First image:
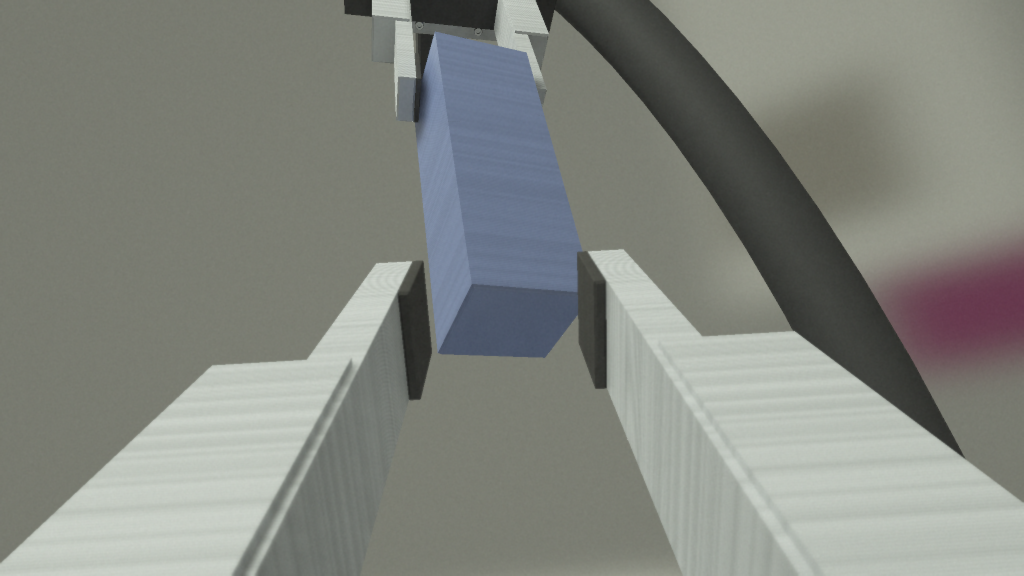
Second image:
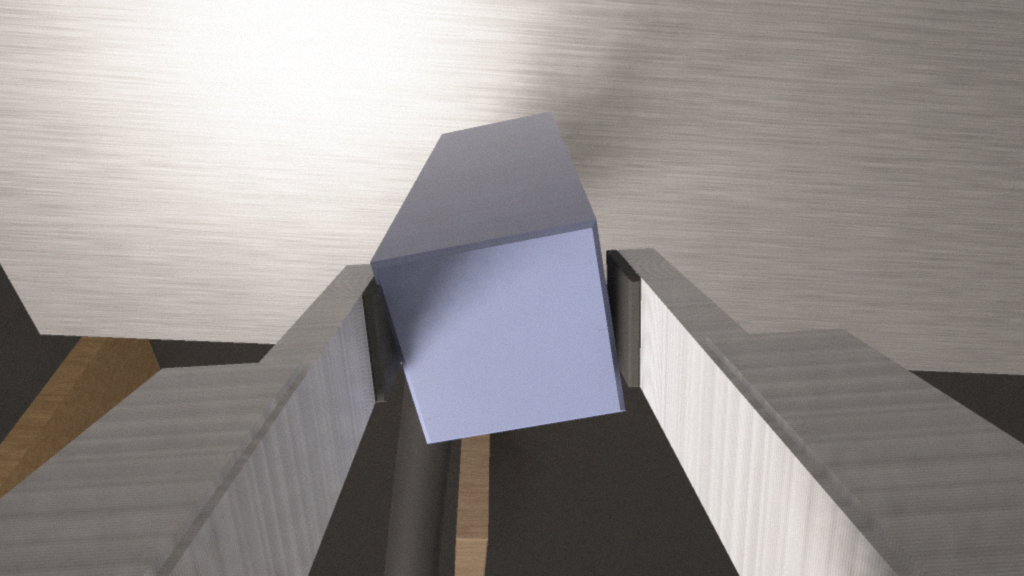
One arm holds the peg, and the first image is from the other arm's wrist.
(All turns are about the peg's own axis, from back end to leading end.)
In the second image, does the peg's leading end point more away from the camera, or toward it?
Away
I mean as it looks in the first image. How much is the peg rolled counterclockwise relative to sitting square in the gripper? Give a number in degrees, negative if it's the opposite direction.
-9
